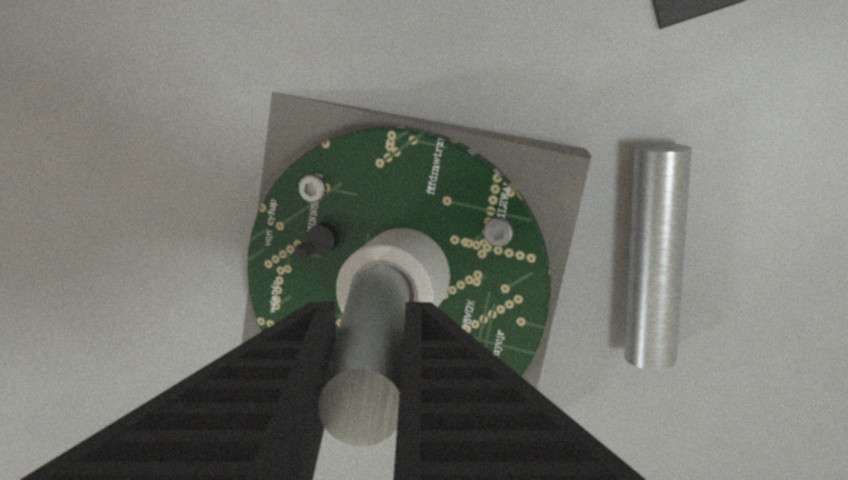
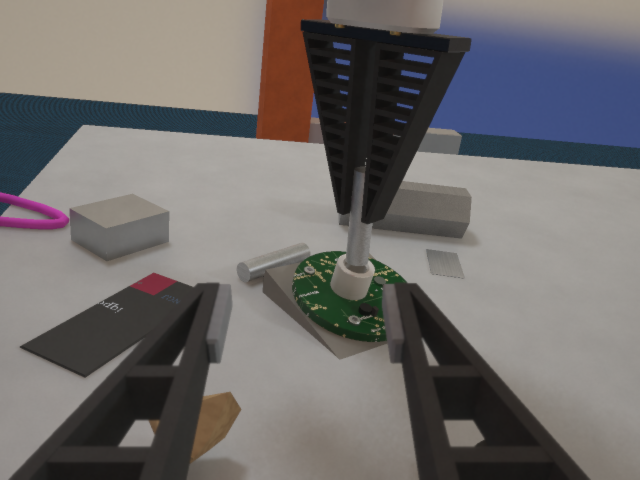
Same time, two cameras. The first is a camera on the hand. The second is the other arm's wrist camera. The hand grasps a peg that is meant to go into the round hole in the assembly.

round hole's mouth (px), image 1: [383, 294]
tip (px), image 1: [379, 294]
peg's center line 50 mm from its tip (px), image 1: [362, 399]
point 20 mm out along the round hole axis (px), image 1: [353, 324]
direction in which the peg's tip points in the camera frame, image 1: [0.00, -0.26, 0.97]
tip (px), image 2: [356, 261]
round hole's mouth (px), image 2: [356, 265]
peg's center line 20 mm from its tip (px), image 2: [360, 228]
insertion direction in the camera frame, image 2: [-0.23, 0.81, 0.54]
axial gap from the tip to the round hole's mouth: 3 mm
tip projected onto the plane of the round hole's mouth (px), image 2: [355, 265]
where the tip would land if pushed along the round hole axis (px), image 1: [383, 290]
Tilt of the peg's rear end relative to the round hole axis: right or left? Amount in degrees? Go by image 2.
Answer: left, 11.5°
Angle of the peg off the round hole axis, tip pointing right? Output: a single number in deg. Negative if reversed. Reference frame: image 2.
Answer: 11.5
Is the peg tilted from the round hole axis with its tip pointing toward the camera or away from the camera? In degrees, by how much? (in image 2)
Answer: toward, 8.5°
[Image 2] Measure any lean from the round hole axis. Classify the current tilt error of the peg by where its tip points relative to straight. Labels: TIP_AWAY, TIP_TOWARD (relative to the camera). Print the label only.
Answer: TIP_TOWARD
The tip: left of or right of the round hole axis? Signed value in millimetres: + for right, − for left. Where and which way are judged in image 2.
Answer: 0
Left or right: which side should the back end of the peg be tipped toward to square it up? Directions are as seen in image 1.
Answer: Left
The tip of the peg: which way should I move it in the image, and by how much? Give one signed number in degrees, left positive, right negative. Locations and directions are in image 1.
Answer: -14.2°
